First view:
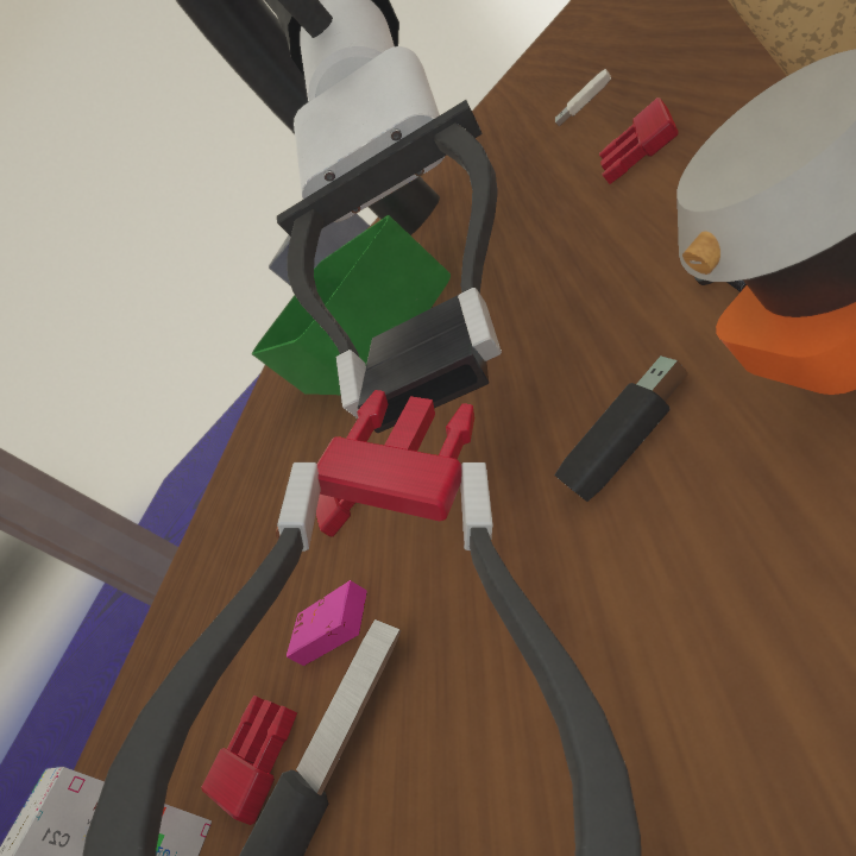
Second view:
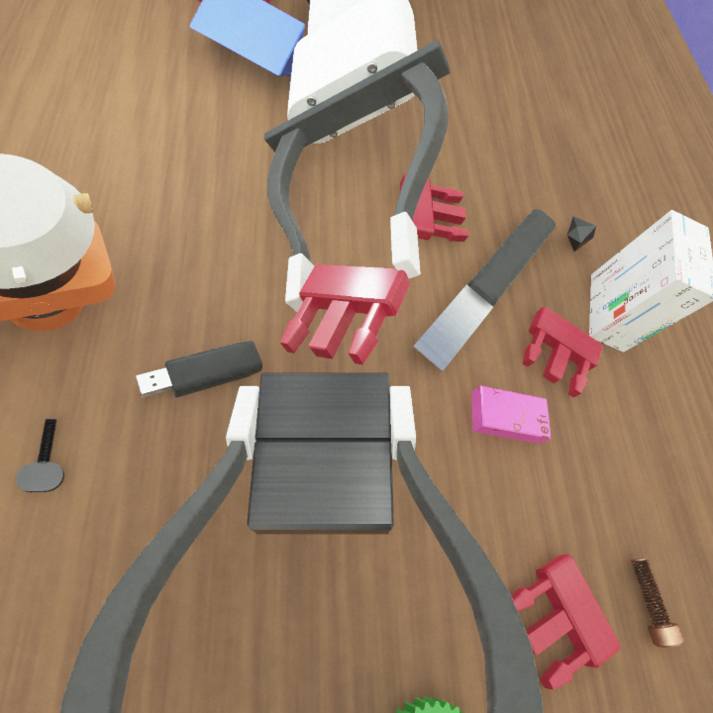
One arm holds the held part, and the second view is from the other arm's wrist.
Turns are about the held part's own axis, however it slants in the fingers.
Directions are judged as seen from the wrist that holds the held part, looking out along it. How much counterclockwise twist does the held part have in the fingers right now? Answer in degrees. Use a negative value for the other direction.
9

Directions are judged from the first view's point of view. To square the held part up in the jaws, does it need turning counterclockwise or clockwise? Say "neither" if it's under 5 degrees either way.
Clockwise

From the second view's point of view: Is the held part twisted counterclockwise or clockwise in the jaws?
Clockwise

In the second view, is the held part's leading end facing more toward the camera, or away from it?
Toward

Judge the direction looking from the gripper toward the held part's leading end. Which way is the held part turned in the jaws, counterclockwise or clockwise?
Counterclockwise
